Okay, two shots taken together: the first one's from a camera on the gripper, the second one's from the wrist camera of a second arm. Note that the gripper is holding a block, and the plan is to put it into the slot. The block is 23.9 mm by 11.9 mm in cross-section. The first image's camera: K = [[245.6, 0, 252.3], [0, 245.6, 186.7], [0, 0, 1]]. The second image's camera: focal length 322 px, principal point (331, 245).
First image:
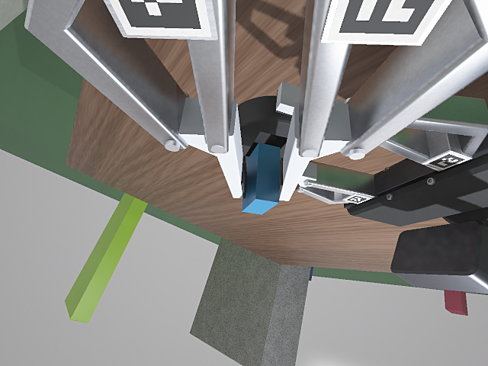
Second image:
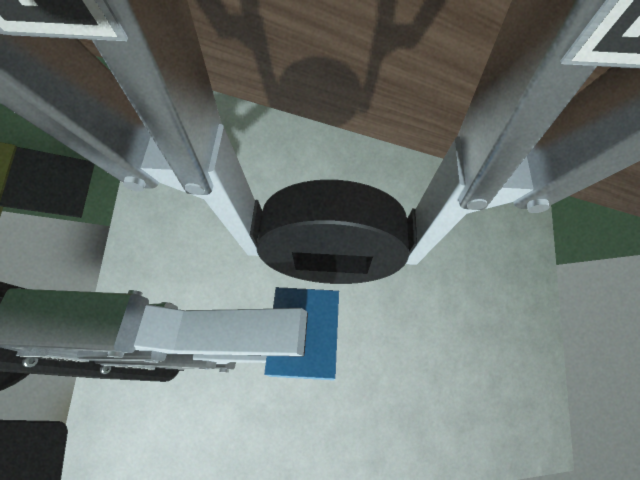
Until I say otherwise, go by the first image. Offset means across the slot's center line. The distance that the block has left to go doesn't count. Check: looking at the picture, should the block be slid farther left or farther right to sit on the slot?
Farther right
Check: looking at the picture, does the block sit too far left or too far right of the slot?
Too far left
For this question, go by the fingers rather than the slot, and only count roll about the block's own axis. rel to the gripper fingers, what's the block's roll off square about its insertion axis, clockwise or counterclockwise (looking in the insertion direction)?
clockwise
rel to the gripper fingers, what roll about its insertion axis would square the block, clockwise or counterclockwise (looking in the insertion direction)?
counterclockwise
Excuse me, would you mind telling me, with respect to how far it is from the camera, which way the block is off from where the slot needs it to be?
Too near the camera
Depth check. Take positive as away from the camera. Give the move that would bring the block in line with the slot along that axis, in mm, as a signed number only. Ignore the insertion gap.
+10
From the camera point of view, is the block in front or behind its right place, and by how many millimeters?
In front, 10 mm
